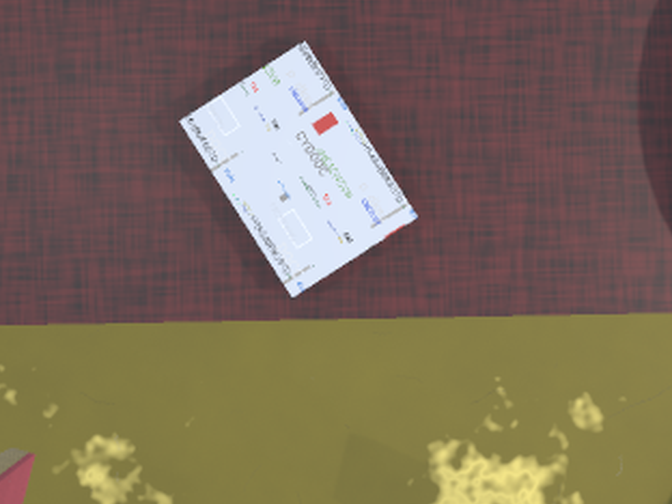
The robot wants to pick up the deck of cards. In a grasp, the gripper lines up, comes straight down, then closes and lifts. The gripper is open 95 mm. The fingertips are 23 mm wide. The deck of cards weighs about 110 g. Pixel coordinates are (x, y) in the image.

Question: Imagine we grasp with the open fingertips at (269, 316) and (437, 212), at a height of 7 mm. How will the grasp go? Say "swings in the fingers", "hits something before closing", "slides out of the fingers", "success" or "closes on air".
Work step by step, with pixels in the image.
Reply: Way in: clear.
The fingers overlap it by 12 mm from their tips.
Width at the pads: 69 mm
Once gripped, the pads press on it head-on.
Weight: about 110 g
Center of mass: (300, 169), 47 mm horizontally from the middle of where it's gripped
The pads can hold that.
Answer: success
